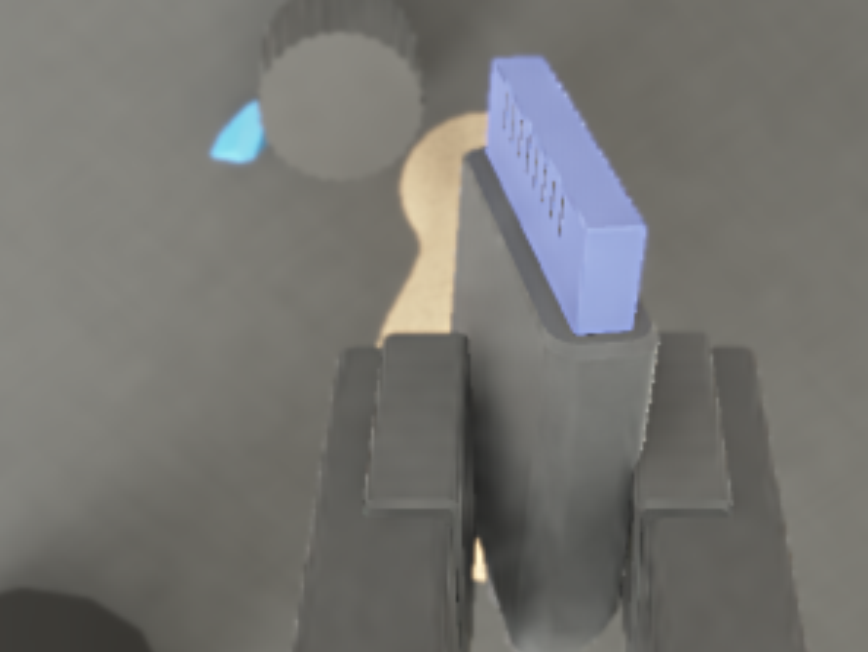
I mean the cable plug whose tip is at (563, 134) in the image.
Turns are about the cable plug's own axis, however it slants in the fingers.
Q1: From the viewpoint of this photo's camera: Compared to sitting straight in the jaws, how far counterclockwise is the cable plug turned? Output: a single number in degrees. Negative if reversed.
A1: 15
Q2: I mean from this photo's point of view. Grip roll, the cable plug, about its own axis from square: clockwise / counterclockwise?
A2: Counterclockwise
